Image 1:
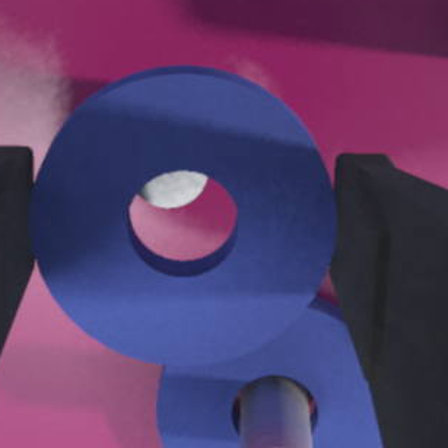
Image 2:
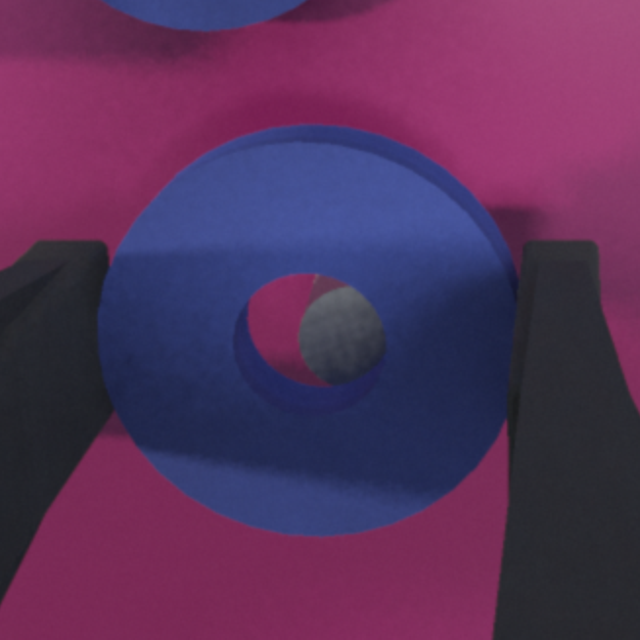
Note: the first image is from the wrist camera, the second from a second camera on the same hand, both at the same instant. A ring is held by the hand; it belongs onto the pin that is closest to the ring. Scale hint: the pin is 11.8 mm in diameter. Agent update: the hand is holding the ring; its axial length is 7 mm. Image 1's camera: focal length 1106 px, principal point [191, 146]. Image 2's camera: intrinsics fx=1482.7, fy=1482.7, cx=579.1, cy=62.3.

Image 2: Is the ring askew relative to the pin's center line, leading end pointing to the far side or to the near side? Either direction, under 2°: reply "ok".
ok
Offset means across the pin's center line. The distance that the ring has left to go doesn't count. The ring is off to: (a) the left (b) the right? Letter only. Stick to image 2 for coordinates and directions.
a
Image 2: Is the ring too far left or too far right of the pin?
left
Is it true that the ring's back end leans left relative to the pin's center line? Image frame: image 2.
Yes
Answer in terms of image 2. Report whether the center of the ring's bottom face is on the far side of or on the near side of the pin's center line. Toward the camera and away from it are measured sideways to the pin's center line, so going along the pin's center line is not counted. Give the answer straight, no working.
Near side
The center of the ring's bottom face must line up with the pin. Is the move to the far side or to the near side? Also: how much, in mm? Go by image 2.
4 mm to the far side
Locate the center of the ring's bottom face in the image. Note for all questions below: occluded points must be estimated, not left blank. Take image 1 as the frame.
[183, 209]
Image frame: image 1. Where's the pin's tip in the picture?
[167, 168]
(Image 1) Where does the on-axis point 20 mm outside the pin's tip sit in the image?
[155, 211]
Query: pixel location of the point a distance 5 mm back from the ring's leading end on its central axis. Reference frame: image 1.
[183, 221]
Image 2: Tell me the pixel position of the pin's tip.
[354, 338]
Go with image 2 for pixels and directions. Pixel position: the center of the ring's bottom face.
[321, 318]
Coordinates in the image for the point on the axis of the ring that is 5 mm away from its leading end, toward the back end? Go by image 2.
[312, 338]
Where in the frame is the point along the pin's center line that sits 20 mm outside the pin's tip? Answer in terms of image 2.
[334, 427]
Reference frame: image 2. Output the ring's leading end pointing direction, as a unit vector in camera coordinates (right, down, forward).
[0.00, -0.23, 0.97]
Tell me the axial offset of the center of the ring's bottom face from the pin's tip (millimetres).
5
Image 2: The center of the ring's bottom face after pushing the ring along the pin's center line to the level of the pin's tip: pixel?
[327, 299]
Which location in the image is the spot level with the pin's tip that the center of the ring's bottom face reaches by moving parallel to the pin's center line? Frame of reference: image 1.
[185, 199]
